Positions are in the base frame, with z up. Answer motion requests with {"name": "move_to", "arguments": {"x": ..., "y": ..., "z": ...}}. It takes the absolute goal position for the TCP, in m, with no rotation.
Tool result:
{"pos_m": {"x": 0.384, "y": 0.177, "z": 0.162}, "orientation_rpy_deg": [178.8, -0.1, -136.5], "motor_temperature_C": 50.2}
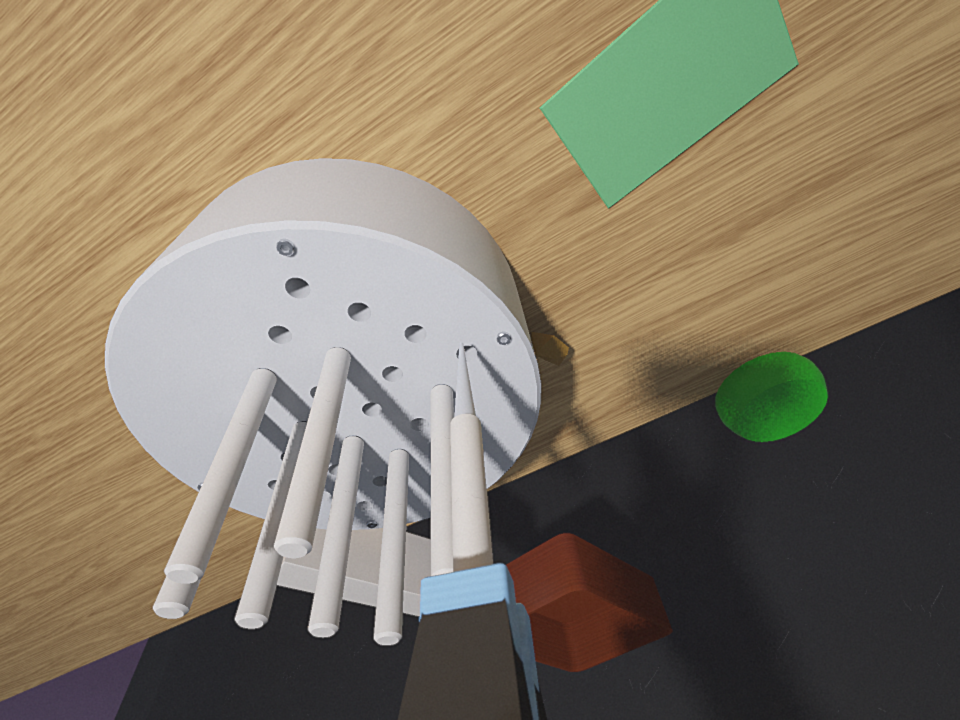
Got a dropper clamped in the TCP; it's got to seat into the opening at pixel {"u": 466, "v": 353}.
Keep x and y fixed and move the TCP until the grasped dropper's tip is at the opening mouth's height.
{"name": "move_to", "arguments": {"x": 0.384, "y": 0.177, "z": 0.154}}
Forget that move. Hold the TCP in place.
{"name": "move_to", "arguments": {"x": 0.384, "y": 0.177, "z": 0.162}}
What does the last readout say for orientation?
[178.8, -0.1, -136.5]
